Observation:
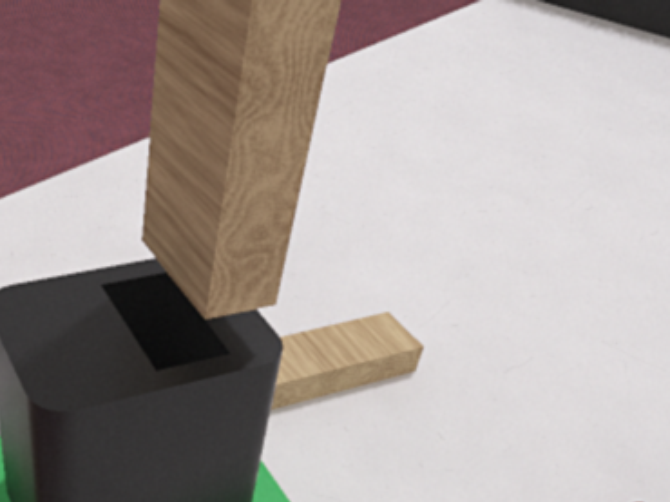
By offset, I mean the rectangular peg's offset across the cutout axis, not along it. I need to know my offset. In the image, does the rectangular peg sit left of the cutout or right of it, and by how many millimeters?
Right of it, 9.0 mm
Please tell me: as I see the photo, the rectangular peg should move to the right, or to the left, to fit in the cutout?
To the left
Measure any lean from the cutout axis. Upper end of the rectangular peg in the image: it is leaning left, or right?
right
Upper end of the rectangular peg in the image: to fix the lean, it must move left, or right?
left
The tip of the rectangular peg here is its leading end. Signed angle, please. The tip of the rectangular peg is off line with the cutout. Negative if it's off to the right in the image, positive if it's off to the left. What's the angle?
2°
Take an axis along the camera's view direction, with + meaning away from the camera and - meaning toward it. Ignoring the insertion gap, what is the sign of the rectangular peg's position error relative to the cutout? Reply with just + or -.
+
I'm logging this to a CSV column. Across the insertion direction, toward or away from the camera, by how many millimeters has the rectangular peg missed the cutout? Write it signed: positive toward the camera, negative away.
-4.9
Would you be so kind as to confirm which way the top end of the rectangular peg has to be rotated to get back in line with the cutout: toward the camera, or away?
Toward
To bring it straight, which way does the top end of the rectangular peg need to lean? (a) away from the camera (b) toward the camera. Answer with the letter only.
b
